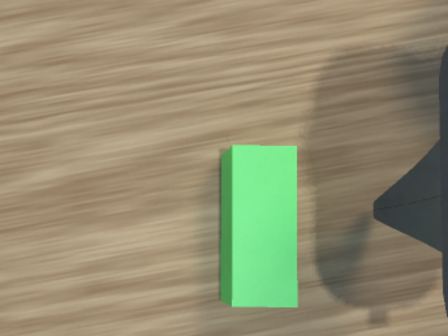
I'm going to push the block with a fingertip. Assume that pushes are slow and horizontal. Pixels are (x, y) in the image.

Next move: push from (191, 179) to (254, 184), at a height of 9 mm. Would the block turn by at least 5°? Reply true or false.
true
